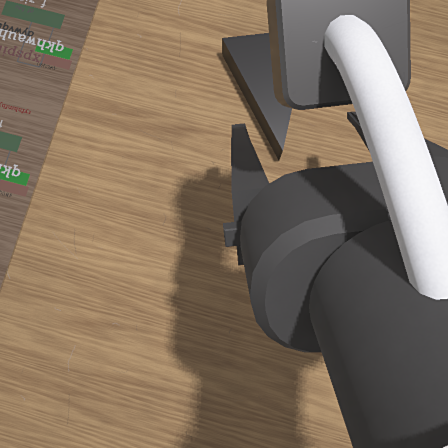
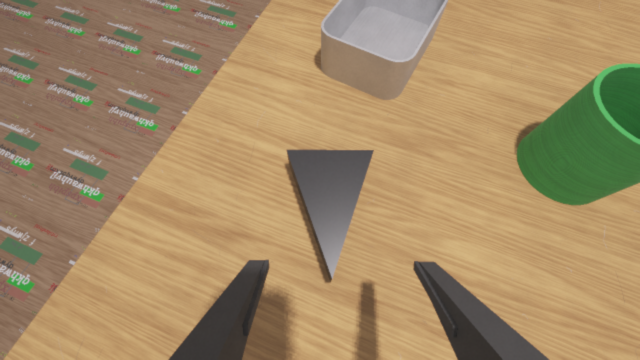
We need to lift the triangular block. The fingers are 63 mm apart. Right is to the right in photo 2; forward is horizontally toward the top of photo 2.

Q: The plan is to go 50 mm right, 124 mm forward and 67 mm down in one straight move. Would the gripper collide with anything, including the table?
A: No
